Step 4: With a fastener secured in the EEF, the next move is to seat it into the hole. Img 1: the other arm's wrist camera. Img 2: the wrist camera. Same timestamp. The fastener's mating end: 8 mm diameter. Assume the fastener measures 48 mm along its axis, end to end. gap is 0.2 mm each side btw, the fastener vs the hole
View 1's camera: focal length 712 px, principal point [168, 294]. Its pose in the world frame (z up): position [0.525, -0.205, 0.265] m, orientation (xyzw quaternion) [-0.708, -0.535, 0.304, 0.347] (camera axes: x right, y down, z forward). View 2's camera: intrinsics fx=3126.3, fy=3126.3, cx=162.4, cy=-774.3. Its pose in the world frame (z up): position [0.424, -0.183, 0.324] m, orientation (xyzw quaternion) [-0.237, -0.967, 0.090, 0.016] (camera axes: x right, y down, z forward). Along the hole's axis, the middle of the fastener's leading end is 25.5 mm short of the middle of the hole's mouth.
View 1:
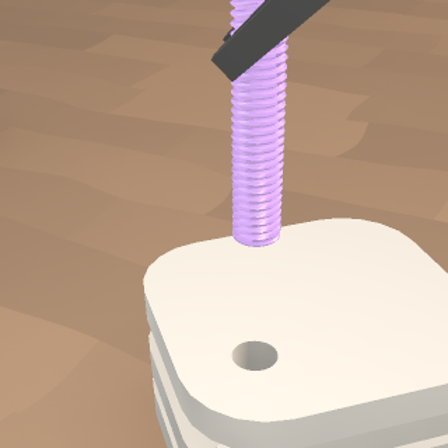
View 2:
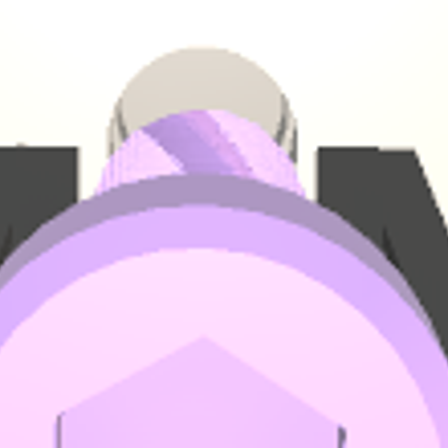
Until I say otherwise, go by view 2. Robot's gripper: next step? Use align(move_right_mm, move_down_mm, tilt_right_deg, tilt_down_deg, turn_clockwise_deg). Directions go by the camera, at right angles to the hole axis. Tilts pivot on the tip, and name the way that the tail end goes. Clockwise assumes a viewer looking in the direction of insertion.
align(0.1, 0.0, 0, 0, 0)
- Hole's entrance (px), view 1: [254, 355]
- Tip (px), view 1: [256, 235]
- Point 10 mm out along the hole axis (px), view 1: [255, 311]
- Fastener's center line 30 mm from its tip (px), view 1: [259, 47]
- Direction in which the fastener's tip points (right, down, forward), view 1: [0.06, 0.81, 0.58]
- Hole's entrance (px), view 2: [202, 144]
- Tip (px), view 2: [200, 218]
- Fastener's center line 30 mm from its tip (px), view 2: [198, 365]
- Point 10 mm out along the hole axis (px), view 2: [202, 170]
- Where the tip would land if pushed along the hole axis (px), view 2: [199, 144]
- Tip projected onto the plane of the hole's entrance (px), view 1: [254, 355]

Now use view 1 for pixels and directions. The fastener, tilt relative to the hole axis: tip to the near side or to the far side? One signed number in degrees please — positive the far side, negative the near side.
0

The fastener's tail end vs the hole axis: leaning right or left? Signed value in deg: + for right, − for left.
0
